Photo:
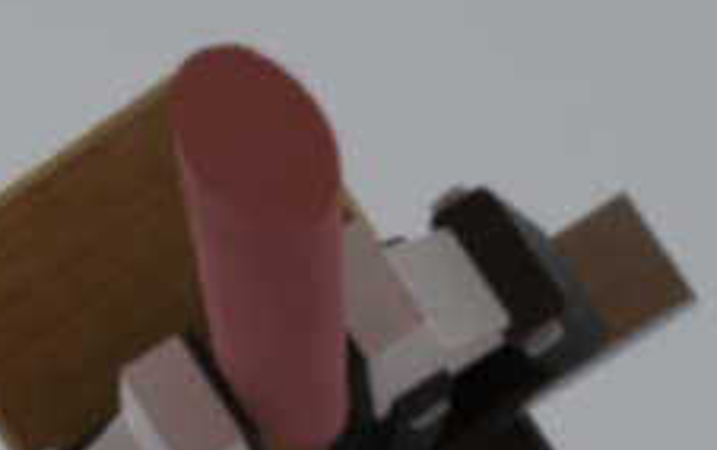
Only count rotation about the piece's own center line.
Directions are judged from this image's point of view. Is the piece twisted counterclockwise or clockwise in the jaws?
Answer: counterclockwise
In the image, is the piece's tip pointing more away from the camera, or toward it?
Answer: toward
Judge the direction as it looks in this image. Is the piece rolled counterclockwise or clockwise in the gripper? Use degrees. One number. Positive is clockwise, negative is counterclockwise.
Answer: -5
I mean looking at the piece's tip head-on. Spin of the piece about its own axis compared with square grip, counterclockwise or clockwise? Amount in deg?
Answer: counterclockwise, 5 degrees
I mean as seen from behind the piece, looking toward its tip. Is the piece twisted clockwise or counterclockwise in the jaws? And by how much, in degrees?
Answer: clockwise, 5 degrees
